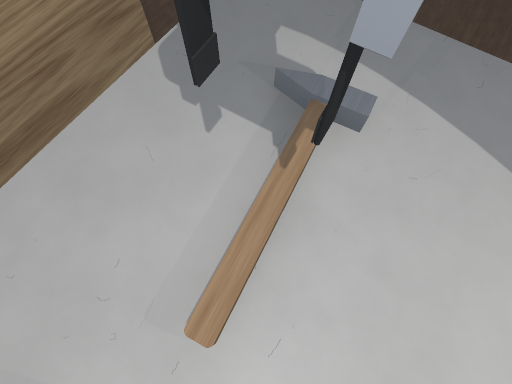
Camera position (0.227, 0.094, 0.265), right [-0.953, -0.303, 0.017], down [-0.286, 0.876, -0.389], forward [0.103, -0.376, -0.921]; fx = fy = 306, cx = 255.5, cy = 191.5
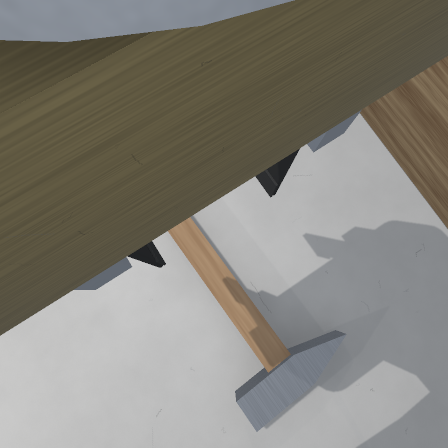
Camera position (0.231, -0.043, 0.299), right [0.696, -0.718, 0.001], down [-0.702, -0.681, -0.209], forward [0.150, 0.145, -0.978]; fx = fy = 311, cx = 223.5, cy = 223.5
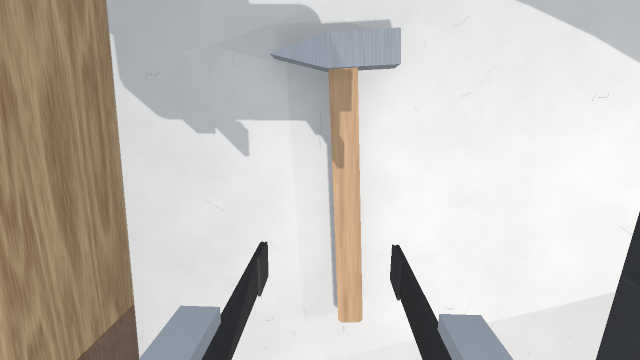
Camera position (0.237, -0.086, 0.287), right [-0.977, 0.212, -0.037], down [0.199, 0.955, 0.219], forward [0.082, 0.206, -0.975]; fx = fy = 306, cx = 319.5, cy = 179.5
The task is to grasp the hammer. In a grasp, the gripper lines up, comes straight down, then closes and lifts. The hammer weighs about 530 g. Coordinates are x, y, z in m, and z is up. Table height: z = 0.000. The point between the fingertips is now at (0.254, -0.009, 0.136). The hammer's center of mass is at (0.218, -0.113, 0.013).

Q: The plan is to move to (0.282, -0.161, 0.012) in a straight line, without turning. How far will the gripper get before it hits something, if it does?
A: About 0.174 m
